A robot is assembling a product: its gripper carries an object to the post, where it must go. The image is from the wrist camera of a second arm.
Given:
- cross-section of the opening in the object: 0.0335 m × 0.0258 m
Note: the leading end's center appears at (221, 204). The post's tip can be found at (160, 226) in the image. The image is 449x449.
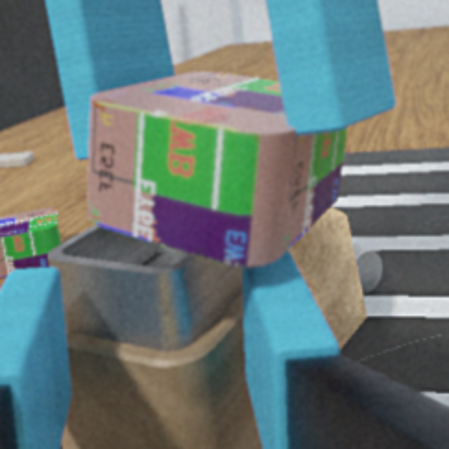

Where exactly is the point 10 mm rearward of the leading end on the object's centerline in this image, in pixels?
(226, 141)
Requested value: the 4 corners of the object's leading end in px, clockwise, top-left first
(69, 218), (196, 159), (347, 193), (261, 276)
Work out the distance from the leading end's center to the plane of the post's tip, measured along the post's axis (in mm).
5.1
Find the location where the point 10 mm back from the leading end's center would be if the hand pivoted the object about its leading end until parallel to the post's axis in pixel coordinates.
(214, 141)
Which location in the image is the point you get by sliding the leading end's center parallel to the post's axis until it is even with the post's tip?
(225, 236)
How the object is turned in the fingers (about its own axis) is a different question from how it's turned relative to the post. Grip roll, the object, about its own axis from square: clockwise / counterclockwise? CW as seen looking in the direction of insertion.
Counterclockwise
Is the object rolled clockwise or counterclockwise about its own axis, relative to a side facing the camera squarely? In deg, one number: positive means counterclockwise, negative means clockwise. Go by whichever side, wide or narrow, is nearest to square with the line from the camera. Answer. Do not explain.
-25
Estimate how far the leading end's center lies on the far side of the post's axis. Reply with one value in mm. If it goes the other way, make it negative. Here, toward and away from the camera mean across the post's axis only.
-8.6
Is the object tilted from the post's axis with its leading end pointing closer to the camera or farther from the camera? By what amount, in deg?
3° farther
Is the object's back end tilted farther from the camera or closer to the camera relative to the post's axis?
Closer
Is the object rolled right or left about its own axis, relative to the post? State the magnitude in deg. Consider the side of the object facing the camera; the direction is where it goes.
1° right
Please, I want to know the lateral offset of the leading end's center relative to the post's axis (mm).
13.2
